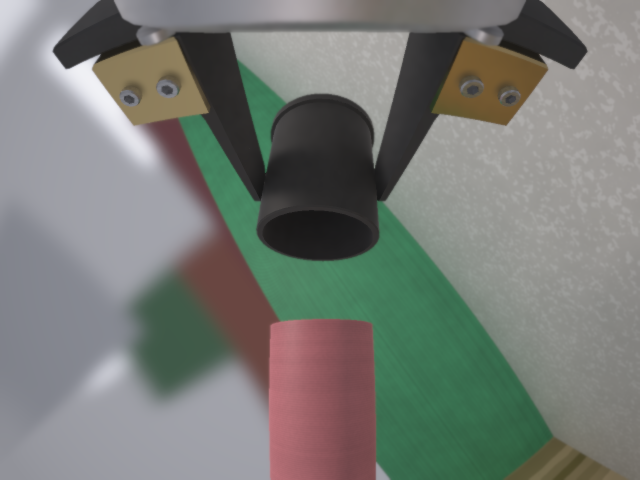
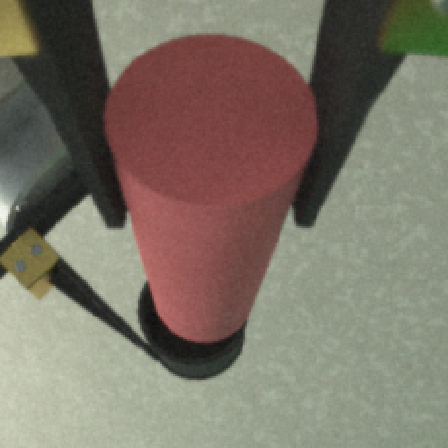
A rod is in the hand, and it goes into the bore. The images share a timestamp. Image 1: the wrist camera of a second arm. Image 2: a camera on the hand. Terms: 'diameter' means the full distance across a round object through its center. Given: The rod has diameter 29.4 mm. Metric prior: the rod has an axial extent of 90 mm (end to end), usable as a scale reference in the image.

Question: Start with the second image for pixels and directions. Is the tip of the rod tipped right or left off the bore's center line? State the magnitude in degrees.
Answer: 1° left
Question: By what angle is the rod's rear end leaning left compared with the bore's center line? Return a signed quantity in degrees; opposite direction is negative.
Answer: -1
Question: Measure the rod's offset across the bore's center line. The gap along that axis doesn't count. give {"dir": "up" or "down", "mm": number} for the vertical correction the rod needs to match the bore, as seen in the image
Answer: {"dir": "up", "mm": 1}
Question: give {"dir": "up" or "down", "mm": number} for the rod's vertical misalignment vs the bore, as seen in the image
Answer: {"dir": "down", "mm": 1}
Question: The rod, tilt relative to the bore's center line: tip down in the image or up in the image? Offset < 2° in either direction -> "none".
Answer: Down
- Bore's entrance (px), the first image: (317, 239)
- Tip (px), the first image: (321, 327)
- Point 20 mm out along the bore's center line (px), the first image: (314, 302)
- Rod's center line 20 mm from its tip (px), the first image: (322, 395)
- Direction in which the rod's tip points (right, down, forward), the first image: [-0.01, -0.90, 0.44]
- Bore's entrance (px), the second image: (193, 309)
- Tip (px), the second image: (204, 292)
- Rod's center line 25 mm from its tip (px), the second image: (205, 264)
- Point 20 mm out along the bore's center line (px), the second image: (191, 295)
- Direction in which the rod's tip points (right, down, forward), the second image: [-0.03, 0.24, 0.97]
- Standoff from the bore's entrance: 2.7 cm
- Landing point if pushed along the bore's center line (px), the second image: (205, 311)
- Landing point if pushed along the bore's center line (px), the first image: (324, 244)
